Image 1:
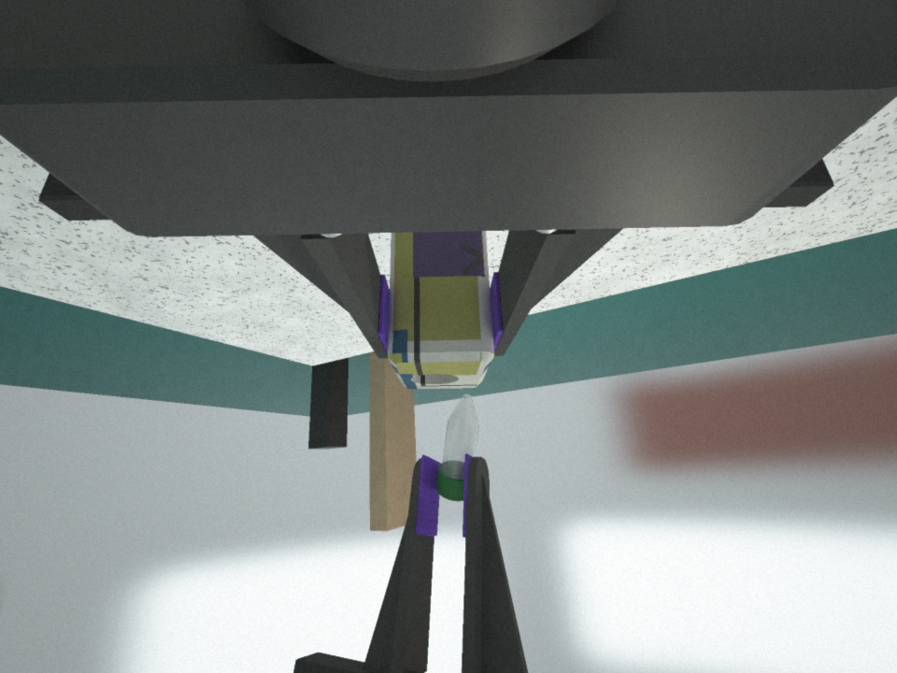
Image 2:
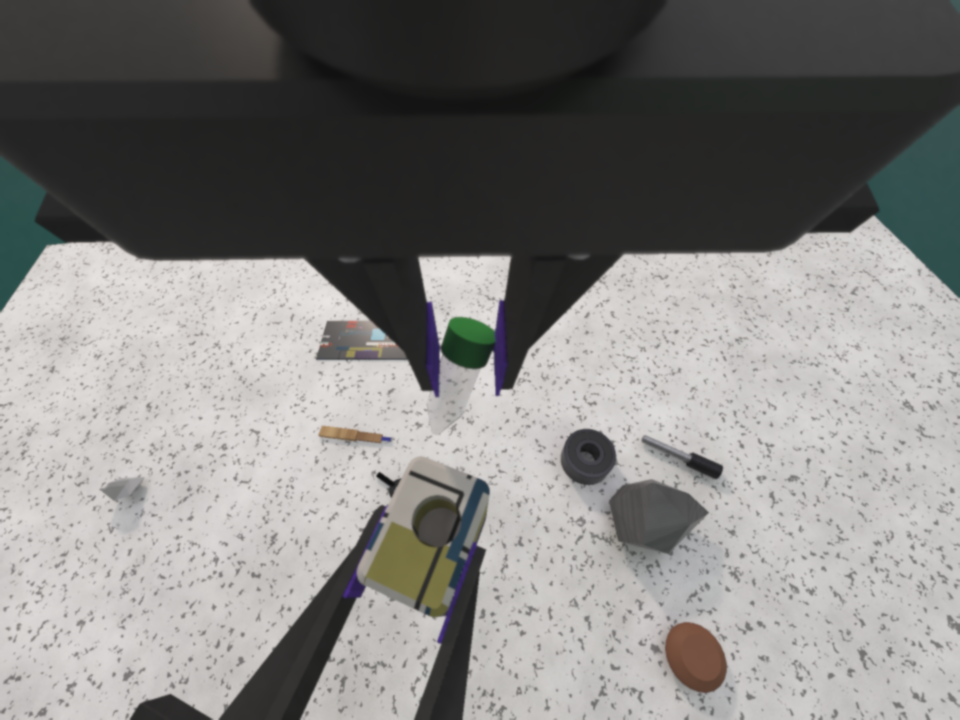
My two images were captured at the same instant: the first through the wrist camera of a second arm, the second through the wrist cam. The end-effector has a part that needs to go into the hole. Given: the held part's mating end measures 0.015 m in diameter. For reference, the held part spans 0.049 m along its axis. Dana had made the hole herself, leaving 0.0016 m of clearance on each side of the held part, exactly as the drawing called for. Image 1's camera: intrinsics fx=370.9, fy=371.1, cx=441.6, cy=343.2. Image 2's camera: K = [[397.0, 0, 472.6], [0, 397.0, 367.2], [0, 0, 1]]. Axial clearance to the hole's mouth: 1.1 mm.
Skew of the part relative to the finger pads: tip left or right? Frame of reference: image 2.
Left

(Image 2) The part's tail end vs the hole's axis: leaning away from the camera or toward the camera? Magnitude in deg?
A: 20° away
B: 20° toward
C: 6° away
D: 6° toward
A

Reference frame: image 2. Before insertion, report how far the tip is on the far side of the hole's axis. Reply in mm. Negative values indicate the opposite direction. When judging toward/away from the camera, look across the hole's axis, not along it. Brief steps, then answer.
Image 2: tip at [435, 432], hole at [436, 520]
Image 1: tip at [467, 395], hole at [435, 379]
Let g be the gap along the axis, d the offset away from image 2's camera, and s the offset to the right in image 2
s ≈ 8.3 mm
In image 2 it looks 31.3 mm out along the axis: 0.2 g + 0.97 d - 0.13 s = 31.3
In image 1 it looks 7.7 mm out along the axis: 0.98 g + 0.16 d + 0.14 s = 7.7
Solving: g = 1.3 mm, d = 33.1 mm
=> 33.1

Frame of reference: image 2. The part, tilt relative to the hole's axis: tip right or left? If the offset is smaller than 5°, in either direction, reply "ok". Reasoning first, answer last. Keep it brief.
Tip at [435, 432]
30 mm back along its center line: [457, 373]
If it were straight, that would be at [428, 398]
The difference has a component of 35.5 px right
At about 2.79 px/mm, that's 35.5 / 2.79 = 12.7 mm
Its tail end leans asin(12.7 / 30) = 25° that way, so its tip points left
=> Left
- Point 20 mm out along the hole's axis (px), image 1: [435, 433]
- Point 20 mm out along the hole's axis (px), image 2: [431, 508]
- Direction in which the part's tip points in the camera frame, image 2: [-0.31, 0.81, 0.50]
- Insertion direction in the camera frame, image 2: [0.00, 0.53, 0.85]
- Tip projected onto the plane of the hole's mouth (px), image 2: [436, 433]
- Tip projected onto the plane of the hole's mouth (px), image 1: [467, 393]

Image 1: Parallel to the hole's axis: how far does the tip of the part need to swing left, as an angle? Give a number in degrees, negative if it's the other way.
9
